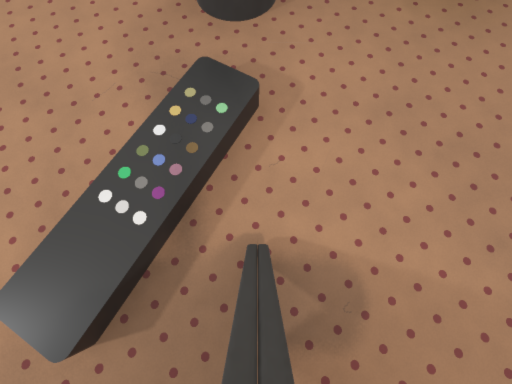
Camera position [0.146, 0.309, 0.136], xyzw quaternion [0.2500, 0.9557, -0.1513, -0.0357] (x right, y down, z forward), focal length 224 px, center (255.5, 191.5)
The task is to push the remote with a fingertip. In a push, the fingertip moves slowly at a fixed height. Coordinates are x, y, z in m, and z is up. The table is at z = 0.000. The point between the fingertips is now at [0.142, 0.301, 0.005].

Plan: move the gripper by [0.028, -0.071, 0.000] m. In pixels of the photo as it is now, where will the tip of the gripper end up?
[164, 170]

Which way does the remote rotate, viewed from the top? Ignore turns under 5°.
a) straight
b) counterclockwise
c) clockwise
b

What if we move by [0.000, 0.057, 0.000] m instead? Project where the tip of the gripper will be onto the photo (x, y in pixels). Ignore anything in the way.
[313, 351]
